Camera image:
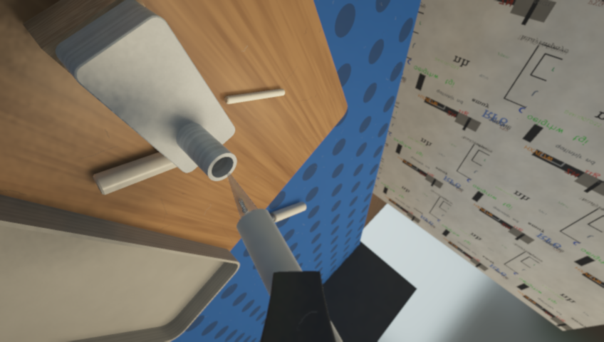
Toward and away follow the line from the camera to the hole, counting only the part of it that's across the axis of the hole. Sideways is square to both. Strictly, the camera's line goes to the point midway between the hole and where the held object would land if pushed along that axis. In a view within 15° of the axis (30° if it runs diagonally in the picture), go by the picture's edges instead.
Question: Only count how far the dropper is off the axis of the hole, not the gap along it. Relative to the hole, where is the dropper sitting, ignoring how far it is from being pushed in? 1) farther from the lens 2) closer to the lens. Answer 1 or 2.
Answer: 2

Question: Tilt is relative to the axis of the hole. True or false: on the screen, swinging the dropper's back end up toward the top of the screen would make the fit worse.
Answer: False

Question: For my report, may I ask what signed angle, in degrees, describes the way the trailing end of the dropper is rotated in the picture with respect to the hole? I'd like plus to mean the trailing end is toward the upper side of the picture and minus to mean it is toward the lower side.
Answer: -14.4°

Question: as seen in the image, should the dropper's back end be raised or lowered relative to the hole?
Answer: it should be raised.
